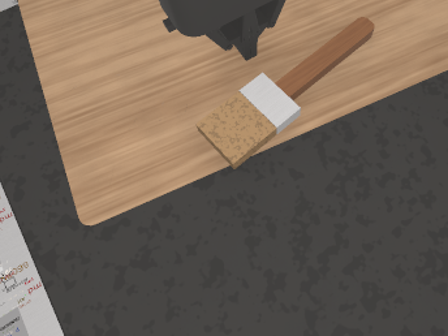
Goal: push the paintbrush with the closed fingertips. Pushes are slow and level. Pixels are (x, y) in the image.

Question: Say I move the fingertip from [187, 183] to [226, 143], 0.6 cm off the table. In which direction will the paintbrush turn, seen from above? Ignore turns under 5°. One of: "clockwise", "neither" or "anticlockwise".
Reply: neither
